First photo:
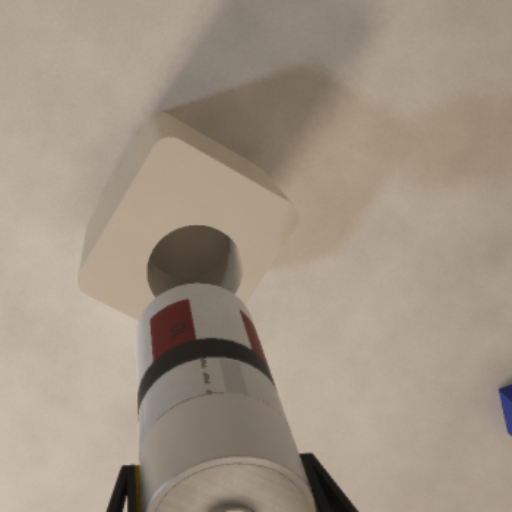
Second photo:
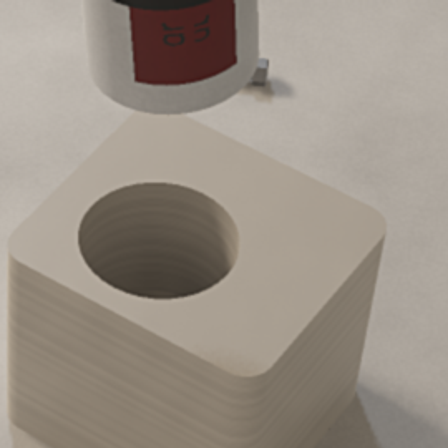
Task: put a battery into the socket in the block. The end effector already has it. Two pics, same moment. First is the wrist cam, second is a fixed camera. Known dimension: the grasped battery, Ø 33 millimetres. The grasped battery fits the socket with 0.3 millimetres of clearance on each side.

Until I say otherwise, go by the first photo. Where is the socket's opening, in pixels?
[195, 271]
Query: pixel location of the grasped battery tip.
[194, 335]
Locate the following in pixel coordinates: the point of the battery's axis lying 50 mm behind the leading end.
[221, 479]
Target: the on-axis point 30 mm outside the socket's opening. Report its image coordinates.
[206, 310]
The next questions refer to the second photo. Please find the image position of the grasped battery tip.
[173, 57]
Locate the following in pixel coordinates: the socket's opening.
[159, 239]
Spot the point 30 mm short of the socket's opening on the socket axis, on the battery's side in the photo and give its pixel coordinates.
[167, 131]
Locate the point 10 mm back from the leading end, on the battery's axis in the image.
[170, 16]
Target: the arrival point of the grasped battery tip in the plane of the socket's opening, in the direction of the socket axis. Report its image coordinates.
[160, 222]
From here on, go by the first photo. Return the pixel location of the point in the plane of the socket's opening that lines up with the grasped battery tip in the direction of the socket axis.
[180, 271]
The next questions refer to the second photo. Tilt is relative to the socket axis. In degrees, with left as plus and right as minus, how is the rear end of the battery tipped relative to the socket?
+6.1°
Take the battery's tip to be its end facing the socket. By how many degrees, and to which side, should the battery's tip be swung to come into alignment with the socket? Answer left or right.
6.1 degrees, left
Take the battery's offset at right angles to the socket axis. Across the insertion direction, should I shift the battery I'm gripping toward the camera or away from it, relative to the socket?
I should shift it toward the camera.
